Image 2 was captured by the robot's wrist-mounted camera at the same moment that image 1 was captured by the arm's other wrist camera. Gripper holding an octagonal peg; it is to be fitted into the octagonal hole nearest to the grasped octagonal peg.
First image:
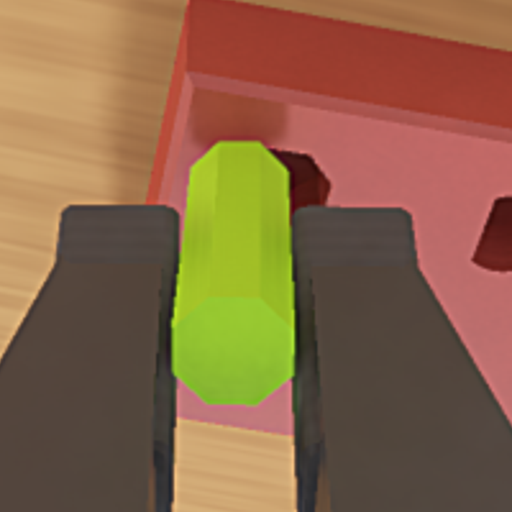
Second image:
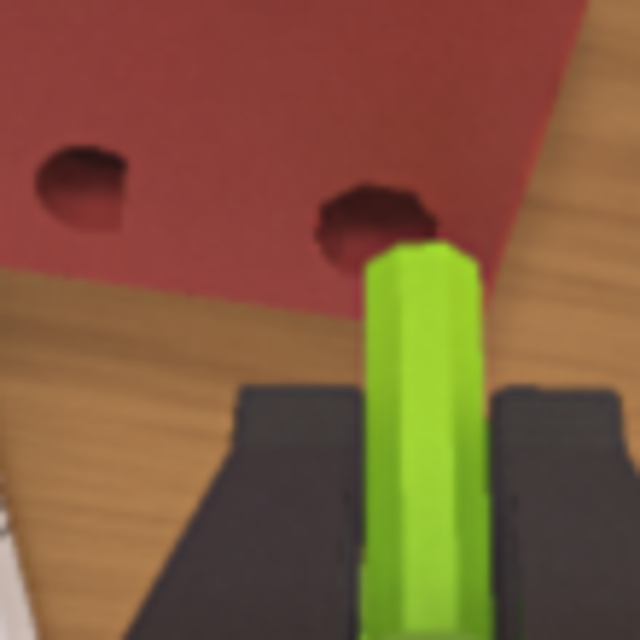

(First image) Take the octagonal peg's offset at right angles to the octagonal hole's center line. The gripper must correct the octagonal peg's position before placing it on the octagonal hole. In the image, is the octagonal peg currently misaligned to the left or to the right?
To the left

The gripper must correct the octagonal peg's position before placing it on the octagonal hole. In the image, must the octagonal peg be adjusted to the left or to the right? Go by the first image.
To the right

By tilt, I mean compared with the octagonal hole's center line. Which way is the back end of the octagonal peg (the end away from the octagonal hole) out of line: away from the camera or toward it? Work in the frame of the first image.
Toward it

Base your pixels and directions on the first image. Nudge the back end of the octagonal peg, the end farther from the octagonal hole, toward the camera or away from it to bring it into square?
Away from it

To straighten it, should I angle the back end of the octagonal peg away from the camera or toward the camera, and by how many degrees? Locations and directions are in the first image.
Away from the camera, 11 degrees

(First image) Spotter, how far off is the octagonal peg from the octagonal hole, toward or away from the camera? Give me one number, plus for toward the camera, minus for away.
+3 mm
